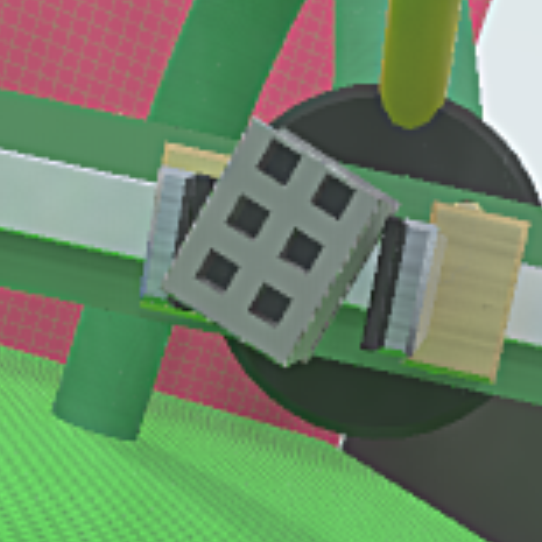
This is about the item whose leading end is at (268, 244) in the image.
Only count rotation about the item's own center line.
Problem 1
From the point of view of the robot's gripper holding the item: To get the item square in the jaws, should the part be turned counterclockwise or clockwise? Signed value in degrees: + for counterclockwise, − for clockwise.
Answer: -19.9

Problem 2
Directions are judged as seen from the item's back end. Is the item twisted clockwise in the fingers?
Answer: no

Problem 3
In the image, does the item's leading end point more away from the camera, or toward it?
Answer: toward

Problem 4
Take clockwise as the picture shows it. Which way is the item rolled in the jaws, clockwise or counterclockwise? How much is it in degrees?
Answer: 19.9° clockwise

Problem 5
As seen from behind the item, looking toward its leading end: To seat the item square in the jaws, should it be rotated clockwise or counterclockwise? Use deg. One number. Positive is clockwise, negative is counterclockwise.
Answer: 19.9
